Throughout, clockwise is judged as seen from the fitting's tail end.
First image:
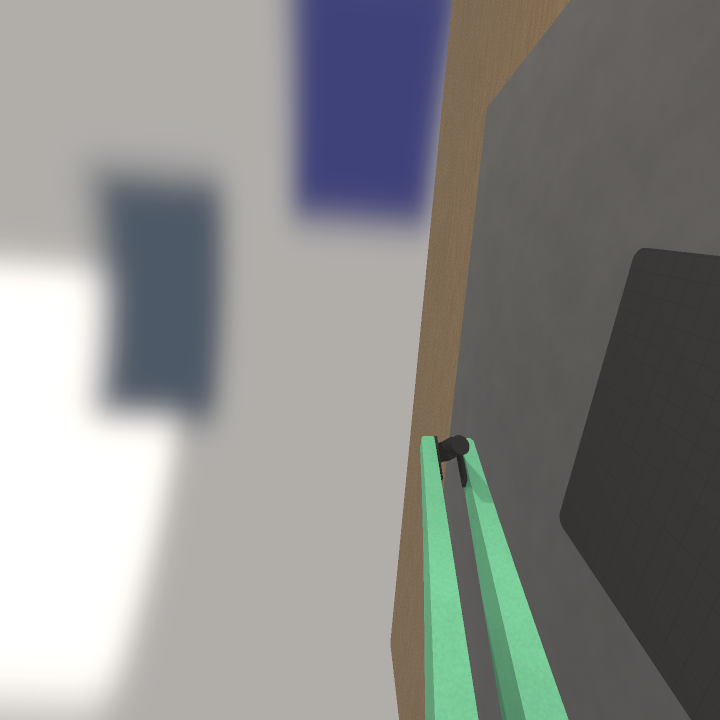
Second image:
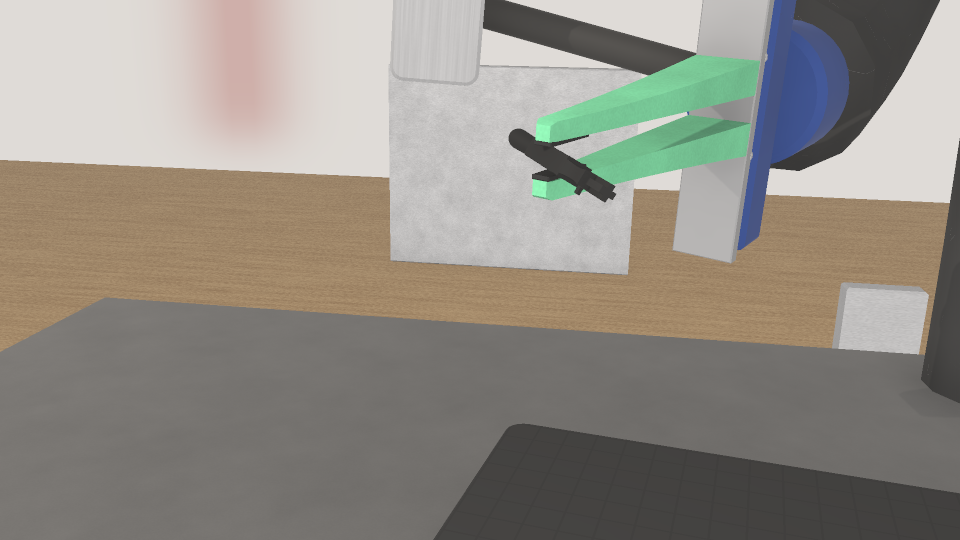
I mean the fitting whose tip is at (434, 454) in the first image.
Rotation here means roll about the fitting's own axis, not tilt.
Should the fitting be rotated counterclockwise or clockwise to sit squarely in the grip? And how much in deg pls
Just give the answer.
clockwise, 30.0°
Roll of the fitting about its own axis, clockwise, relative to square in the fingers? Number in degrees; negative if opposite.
-30.0
